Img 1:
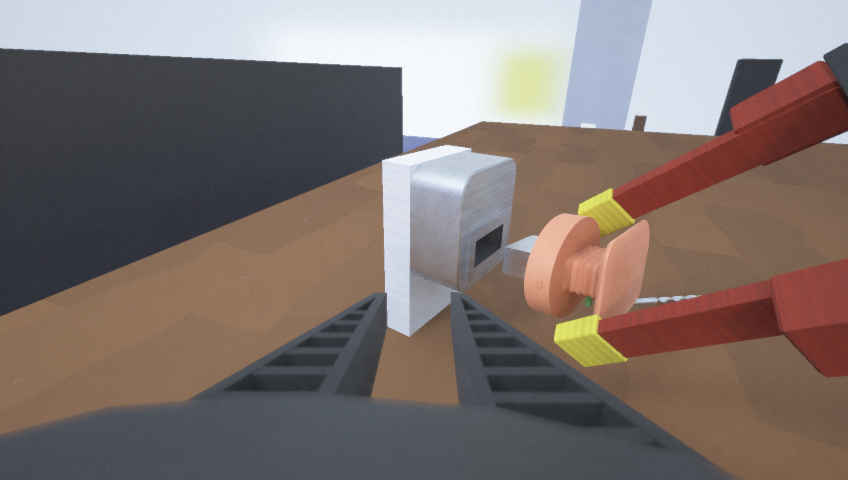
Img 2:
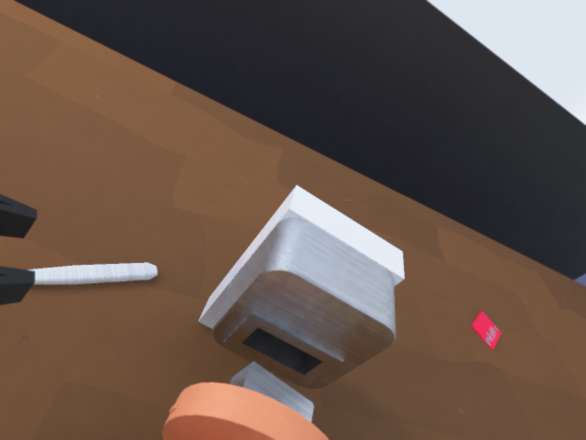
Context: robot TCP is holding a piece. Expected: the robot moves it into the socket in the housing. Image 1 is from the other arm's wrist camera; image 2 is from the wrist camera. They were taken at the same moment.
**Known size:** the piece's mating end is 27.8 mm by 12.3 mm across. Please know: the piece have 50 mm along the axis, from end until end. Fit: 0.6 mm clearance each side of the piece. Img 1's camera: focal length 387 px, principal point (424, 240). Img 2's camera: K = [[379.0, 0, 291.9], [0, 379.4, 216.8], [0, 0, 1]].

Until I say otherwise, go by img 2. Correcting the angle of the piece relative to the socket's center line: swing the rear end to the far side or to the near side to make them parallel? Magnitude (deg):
far side, 7 deg
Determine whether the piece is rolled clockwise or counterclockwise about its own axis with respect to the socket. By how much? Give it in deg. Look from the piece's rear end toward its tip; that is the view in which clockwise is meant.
clockwise, 6 deg
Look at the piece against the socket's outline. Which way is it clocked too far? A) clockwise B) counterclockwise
A
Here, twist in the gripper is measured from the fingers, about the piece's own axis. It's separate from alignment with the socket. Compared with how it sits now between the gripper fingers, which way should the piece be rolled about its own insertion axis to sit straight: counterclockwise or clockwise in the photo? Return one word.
counterclockwise
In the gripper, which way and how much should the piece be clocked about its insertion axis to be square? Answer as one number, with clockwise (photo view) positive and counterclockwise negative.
-32°
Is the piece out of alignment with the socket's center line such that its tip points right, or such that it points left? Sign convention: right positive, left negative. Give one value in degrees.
2
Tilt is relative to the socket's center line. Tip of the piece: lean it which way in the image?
Left
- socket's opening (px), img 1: (489, 244)
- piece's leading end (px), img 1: (517, 253)
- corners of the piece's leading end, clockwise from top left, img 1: (504, 247), (531, 235), (529, 258), (502, 272)
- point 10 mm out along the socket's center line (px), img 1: (508, 250)
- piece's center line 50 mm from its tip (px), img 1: (635, 279)
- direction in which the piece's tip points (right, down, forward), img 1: [-0.76, -0.19, 0.62]
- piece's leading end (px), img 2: (273, 388)
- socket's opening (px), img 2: (282, 352)
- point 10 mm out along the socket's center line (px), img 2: (276, 376)
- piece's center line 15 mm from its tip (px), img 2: (262, 429)
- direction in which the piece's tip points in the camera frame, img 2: [0.20, -0.49, 0.85]
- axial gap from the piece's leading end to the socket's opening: 14.5 mm
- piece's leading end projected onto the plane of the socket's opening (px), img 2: (281, 352)
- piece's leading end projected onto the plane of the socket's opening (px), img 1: (489, 245)
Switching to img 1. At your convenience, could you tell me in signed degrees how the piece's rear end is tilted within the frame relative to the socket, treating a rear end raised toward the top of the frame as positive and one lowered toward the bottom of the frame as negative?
+3°
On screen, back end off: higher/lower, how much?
Higher, 3°
